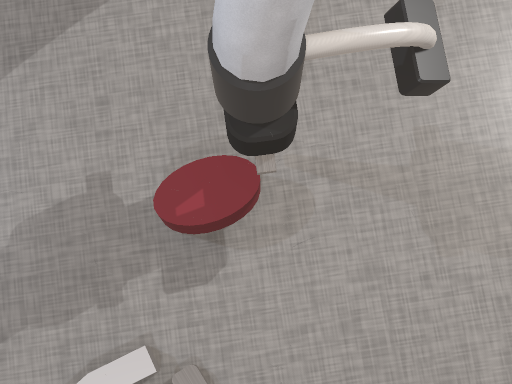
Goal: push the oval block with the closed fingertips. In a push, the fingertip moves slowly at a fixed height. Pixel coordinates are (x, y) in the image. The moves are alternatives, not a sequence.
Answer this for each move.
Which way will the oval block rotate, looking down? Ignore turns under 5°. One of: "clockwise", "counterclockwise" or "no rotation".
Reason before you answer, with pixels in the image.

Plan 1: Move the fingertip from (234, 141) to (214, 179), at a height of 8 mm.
Center of mass: (208, 195)
Looking along the push, its line passes 5 mm right of the center of mass.
The fingertip meets that side 34° from head-on, so it slides along it, and the force ends up near the center of mass.
Answer: no rotation

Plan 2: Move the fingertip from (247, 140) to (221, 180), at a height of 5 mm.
Center of mass: (208, 195)
The line of the push goes through the center of mass.
That leaves almost no lever to turn it.
Answer: no rotation

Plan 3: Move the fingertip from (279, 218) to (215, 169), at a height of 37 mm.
Center of mass: (208, 195)
Looking along the push, its line passes 18 mm right of the center of mass.
Pushing on the right turns it counterclockwise.
Answer: counterclockwise

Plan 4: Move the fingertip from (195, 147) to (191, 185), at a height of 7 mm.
Center of mass: (208, 195)
Looking along the push, its line passes 16 mm right of the center of mass.
Pushing on the right turns it counterclockwise.
Answer: counterclockwise

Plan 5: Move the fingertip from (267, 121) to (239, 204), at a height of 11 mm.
Center of mass: (208, 195)
Looking along the push, its line passes 25 mm left of the center of mass.
Pushing on the left turns it clockwise.
Answer: clockwise

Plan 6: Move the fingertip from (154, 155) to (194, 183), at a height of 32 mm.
Center of mass: (208, 195)
The line of the push goes through the center of mass.
That leaves almost no lever to turn it.
Answer: no rotation
